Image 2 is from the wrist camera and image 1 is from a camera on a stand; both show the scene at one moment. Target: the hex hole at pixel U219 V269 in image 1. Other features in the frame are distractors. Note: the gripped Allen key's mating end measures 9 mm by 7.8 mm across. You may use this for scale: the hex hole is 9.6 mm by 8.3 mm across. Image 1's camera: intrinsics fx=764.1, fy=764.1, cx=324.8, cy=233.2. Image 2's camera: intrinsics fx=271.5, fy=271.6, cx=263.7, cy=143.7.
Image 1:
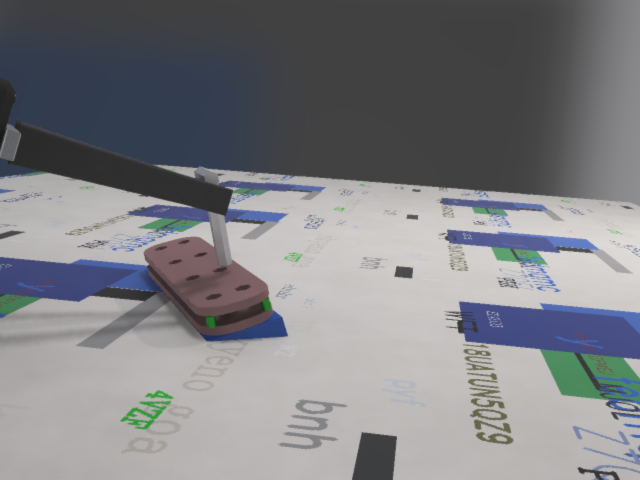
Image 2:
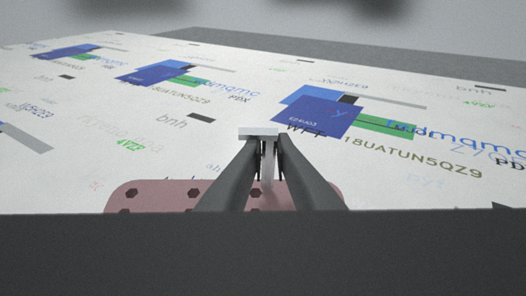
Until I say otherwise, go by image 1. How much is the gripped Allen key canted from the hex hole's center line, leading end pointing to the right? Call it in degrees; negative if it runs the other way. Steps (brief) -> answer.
Leading end at x=225, y=264
50 mm back along its center line: x=210, y=181
If it were straight, that would be at x=206, y=181
The difference has a component of 3.4 px to the right
At about 1.79 px/mm, that's 3.4 / 1.79 = 1.9 mm
Its tail end leans asin(1.9 / 50) = 2° that way, so its leading end points to the left
So: -2
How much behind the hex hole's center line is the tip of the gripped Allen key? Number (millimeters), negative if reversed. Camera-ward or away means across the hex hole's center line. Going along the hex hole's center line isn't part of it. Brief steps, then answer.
Image 1: leading end at x=225, y=264, hex hole at x=219, y=269
Image 2: leading end at x=267, y=187, hex hole at x=255, y=192
Let g be the gap along the axis, d the offset away from image 1's camera, and s the offset to the right in image 1
s ≈ 3.6 mm
In image 1 it looks 2.2 mm out along the axis: 0.96 g + 0.28 d = 2.2
In image 2 it looks 8.4 mm across the axis (right is positive): -0.96 d + 0.28 s = 8.4
Solving: g = 4.5 mm, d = -7.7 mm
So: -7.7
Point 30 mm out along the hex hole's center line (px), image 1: x=209, y=221
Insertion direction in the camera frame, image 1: [0.17, 0.95, 0.26]
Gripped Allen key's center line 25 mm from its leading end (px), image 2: x=268, y=164
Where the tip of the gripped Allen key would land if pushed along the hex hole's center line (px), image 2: x=266, y=190
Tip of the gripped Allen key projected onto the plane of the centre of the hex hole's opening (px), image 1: x=226, y=272
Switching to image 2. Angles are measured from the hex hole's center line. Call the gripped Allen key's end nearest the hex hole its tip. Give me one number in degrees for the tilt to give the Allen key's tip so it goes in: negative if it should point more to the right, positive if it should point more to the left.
-2°
